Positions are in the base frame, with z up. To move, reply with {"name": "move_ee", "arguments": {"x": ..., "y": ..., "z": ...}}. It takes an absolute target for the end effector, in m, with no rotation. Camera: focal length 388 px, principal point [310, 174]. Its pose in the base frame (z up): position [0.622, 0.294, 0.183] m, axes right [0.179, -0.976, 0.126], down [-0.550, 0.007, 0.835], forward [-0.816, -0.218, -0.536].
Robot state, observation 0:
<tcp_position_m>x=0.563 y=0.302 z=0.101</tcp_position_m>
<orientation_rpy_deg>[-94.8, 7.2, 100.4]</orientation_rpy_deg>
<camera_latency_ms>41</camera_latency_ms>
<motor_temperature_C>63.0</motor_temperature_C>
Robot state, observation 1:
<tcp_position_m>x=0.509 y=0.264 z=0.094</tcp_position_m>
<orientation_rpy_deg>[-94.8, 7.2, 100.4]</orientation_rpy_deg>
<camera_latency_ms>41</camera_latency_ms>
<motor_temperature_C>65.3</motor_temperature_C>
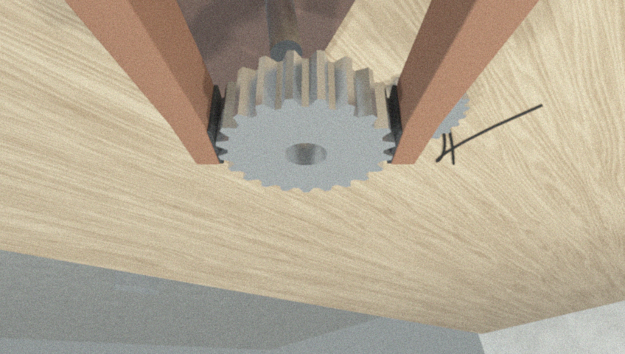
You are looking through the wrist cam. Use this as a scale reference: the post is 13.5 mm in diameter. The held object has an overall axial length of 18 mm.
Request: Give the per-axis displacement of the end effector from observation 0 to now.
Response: x=-0.054 y=-0.038 z=-0.007

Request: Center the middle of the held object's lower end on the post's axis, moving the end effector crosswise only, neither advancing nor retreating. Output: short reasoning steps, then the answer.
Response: Now at x=0.509 y=0.264 z=0.094
Move by x=-0.002 y=0.004 z=0.000
x: 0.509 - 0.002 = 0.507
y: 0.264 + 0.004 = 0.268
z: 0.094 + 0.000 = 0.094
Answer: {"name": "move_ee", "arguments": {"x": 0.507, "y": 0.268, "z": 0.094}}

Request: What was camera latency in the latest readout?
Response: 41 ms
